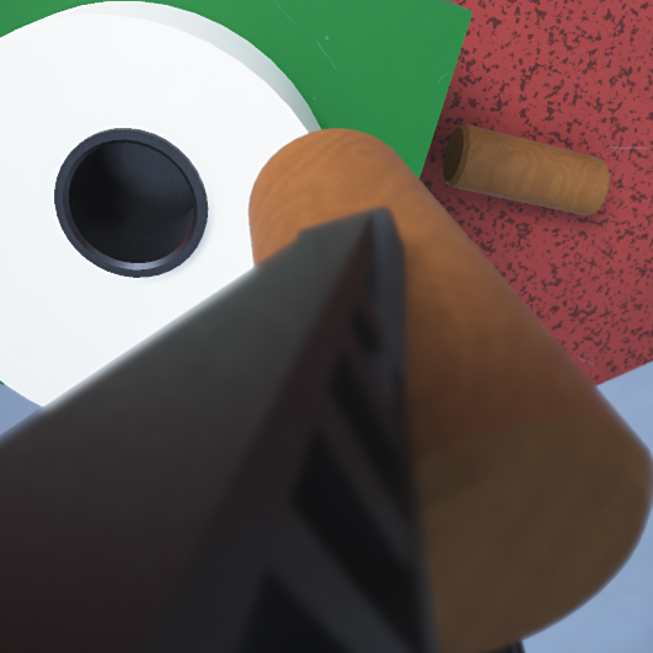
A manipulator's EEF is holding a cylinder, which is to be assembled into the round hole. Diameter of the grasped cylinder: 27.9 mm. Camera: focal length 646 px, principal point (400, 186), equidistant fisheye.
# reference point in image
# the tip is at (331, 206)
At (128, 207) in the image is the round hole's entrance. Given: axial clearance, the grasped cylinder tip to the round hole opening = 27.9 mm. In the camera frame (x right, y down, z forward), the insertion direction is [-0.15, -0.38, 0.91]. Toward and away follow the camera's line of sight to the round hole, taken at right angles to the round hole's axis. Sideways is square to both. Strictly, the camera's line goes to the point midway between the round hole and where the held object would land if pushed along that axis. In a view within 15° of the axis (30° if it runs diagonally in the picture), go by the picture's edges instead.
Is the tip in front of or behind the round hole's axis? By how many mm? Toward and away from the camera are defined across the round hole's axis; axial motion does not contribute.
in front, 24 mm
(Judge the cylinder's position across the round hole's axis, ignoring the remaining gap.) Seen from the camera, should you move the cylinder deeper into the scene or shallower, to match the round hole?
Deeper
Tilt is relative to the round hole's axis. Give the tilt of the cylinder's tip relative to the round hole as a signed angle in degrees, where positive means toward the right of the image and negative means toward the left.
-5°
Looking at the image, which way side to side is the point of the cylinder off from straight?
Left
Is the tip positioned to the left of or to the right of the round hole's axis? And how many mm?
right, 37 mm
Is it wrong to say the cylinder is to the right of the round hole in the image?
No
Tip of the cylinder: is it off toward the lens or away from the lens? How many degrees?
Away from the lens, 4°
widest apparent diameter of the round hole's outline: 130 px
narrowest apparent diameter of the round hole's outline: 115 px
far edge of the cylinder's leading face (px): (311, 269)
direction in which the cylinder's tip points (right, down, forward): [-0.26, -0.34, 0.90]
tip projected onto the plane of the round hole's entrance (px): (324, 150)
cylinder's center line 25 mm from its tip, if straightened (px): (342, 285)
